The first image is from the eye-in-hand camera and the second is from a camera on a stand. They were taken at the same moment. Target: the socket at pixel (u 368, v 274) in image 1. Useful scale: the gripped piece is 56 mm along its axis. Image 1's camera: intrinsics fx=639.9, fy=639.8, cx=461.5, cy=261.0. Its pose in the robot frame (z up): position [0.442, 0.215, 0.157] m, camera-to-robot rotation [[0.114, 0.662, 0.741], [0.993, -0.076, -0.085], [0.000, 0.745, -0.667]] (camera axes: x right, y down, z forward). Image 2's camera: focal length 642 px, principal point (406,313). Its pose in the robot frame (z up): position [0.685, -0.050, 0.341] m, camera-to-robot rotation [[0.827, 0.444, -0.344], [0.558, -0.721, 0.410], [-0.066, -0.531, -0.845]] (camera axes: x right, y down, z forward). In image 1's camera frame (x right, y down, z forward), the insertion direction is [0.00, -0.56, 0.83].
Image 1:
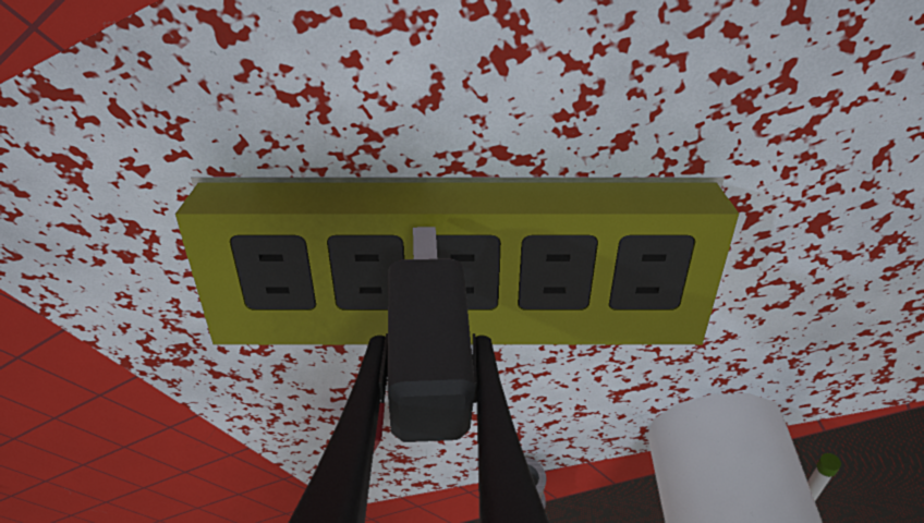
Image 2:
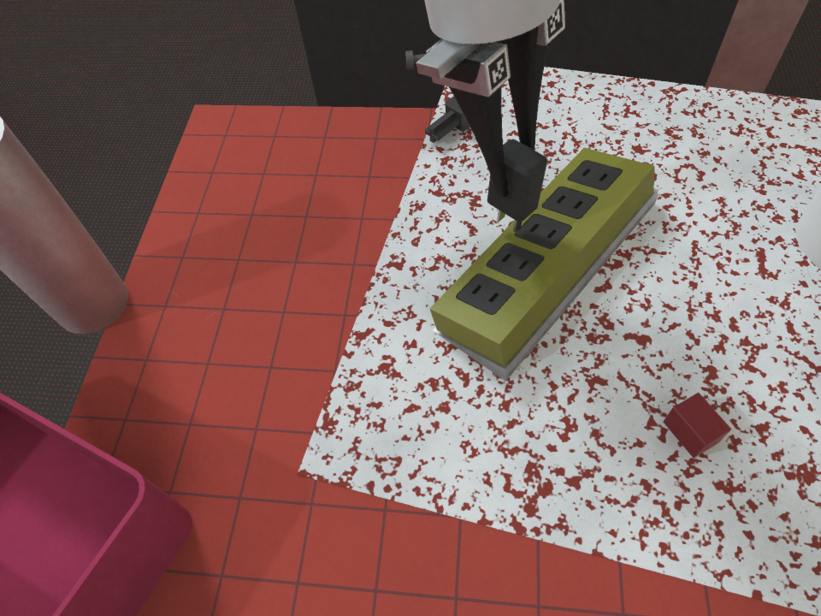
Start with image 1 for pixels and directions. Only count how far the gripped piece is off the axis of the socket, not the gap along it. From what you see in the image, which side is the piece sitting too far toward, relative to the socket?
The right
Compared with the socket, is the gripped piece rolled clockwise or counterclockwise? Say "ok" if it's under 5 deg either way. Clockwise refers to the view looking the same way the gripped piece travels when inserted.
ok
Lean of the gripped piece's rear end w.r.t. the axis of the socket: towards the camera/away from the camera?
Away
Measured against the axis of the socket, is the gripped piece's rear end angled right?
Yes
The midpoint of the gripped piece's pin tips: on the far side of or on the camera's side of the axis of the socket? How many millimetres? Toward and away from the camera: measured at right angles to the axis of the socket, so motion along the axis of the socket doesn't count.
20 mm to the camera's side
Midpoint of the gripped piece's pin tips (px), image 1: (424,243)
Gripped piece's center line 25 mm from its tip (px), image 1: (427,312)
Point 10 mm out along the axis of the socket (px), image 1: (364,293)
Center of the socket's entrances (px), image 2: (514,261)
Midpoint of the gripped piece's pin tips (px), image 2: (508,224)
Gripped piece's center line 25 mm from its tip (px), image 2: (513,195)
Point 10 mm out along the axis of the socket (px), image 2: (512,249)
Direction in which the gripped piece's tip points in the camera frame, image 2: [0.02, 0.57, 0.82]
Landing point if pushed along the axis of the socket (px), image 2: (510,233)
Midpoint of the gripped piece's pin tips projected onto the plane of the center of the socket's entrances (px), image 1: (425,229)
